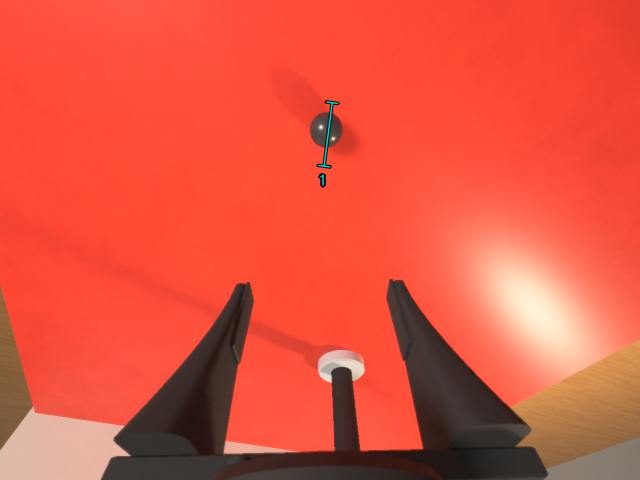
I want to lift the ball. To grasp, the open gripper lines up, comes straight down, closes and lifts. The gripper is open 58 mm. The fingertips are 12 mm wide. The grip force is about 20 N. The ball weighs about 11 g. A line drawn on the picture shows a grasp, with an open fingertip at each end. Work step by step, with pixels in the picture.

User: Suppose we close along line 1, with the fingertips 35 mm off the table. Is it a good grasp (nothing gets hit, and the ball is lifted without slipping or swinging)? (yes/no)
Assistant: Open fingertips: (324, 166) and (332, 102)
Way in: clear.
Between the pads: nothing. They close 2 mm short of it.
Answer: no
